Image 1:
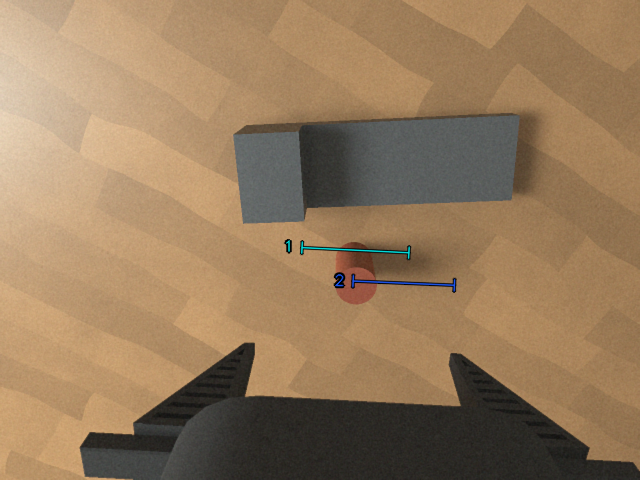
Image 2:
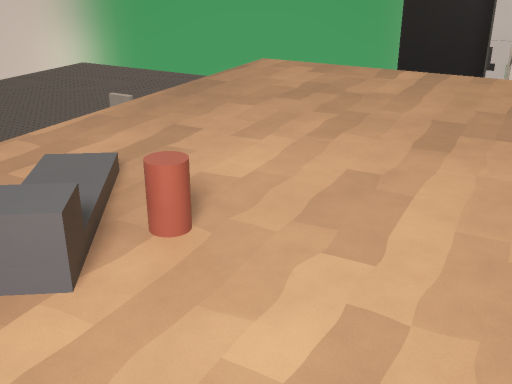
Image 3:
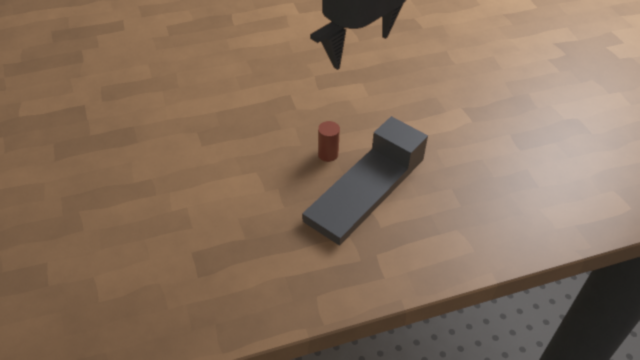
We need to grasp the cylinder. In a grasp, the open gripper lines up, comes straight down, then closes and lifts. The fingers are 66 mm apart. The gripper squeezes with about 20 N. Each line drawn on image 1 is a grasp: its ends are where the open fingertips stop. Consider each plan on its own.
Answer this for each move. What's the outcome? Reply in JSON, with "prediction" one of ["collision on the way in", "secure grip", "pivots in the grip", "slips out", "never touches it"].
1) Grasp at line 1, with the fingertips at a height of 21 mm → {"prediction": "slips out"}
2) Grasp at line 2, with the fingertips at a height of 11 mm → {"prediction": "collision on the way in"}
